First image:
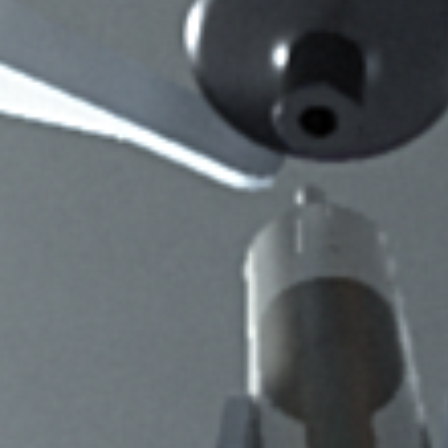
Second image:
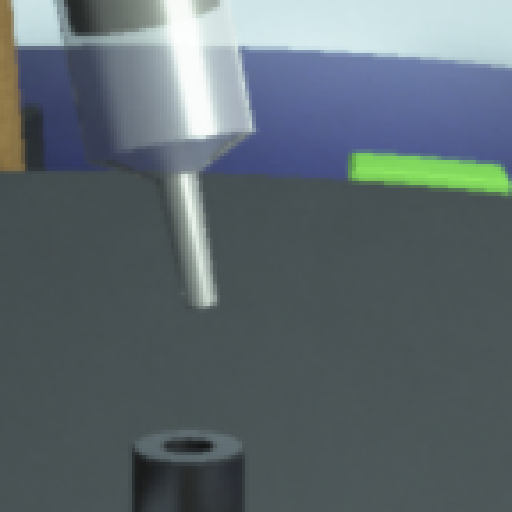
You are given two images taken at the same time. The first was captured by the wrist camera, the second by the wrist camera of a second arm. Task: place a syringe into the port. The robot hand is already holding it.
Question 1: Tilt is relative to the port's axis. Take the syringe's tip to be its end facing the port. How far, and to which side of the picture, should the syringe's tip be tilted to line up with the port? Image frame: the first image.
7° to the right
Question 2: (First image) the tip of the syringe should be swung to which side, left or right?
right
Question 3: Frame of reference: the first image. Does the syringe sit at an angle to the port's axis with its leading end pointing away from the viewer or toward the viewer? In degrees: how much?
9° away
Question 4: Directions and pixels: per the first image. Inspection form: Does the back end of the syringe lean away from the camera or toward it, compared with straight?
The back end leans 9° toward the camera.
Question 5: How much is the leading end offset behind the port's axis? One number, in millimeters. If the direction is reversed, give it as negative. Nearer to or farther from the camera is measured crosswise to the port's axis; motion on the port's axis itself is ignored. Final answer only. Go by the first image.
1
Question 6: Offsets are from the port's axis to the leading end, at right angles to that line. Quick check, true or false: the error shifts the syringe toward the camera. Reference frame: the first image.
False
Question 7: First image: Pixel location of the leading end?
[310, 195]
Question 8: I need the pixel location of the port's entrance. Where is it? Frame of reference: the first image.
[318, 121]
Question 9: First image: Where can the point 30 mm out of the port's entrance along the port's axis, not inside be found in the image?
[300, 274]
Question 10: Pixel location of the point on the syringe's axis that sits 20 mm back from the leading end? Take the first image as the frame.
[322, 287]
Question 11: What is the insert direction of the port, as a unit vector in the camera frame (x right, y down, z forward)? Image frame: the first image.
[0.06, -0.77, 0.64]
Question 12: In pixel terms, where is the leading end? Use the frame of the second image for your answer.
[201, 305]
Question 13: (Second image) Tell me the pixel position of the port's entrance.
[188, 445]
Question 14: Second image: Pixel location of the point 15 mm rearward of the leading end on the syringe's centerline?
[172, 153]
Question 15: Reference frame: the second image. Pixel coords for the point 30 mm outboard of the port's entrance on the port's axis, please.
[188, 141]
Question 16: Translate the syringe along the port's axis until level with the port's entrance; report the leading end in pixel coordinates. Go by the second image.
[200, 444]
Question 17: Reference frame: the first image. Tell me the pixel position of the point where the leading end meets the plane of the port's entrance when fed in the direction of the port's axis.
[318, 130]
